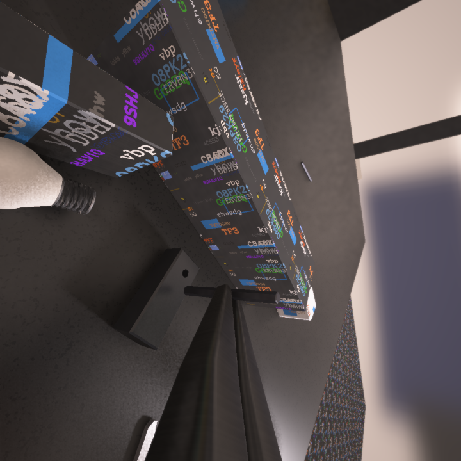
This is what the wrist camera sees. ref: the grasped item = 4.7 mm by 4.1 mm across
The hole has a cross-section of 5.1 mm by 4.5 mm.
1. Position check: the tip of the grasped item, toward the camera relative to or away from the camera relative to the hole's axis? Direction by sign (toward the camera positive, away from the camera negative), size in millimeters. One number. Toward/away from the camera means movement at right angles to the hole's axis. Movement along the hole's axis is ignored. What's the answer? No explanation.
4.6
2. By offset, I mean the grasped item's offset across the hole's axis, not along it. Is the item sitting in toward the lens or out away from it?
in
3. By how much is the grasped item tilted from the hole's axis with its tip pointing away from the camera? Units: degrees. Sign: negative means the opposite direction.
0
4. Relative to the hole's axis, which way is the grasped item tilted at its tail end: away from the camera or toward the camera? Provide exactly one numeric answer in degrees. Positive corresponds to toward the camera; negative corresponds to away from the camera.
0
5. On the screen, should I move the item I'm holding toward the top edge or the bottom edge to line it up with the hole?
top
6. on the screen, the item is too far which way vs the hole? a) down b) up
a
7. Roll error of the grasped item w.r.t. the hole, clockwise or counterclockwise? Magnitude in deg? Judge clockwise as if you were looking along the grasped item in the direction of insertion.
Can't tell exactly from this view: somewhere between 24° clockwise and 14° counterclockwise. A closer look or another angle would help.
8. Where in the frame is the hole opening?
(185, 273)
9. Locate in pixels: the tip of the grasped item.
(186, 290)
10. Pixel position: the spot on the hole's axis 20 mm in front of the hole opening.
(213, 273)
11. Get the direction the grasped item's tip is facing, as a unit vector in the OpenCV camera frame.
[-0.82, 0.09, 0.57]
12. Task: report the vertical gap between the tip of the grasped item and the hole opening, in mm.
6.6 mm
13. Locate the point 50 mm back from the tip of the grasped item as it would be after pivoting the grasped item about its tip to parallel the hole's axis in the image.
(275, 297)
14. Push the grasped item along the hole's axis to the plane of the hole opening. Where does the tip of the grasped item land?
(177, 289)
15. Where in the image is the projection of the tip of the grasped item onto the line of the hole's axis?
(193, 273)
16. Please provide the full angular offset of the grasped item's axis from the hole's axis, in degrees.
0°
